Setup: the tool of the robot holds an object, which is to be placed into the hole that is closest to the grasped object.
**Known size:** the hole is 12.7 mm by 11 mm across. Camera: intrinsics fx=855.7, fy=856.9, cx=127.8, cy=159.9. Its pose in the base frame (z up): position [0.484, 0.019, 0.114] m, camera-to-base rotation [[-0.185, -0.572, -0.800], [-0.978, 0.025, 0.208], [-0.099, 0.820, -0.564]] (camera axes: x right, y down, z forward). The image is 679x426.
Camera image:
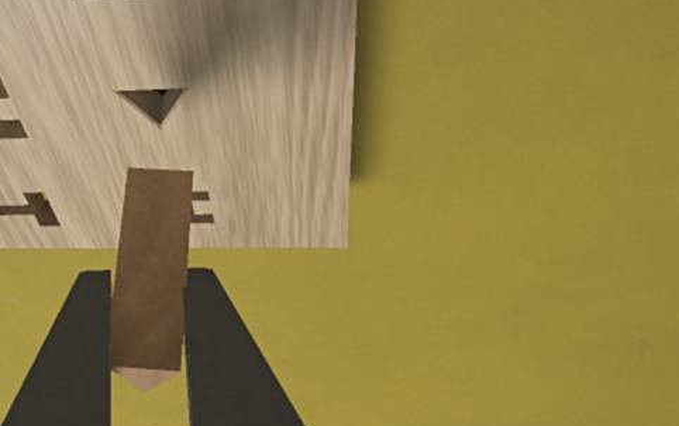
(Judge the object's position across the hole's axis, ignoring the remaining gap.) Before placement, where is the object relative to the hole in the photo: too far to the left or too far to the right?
It's too far to the right.
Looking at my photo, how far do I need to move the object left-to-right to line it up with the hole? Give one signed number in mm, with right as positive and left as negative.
-2.5 mm
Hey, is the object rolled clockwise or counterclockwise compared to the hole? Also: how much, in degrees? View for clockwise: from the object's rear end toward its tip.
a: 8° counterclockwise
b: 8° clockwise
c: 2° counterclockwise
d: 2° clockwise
b
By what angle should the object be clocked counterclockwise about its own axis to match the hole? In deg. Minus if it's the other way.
8
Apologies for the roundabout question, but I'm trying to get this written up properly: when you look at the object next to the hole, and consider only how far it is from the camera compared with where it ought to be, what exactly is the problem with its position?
It's too far from the camera
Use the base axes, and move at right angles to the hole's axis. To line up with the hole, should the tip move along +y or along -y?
+y
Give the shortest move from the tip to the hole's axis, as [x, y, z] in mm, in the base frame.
[1.8, 2.1, 0.0]
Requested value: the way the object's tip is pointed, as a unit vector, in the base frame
[-0.01, 0.00, -1.00]
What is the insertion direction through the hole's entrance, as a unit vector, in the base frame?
[0.00, 0.00, -1.00]
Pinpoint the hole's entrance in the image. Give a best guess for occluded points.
x=154, y=103
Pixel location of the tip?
x=160, y=179
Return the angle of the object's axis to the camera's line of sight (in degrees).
56
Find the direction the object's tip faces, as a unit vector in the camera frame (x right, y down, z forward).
[0.10, -0.82, 0.57]
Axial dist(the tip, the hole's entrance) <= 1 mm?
no
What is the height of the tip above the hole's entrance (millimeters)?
15.8
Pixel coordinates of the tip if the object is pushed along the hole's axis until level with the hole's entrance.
x=167, y=109
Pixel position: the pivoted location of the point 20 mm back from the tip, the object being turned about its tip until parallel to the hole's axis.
x=151, y=282
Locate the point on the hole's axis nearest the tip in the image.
x=147, y=174
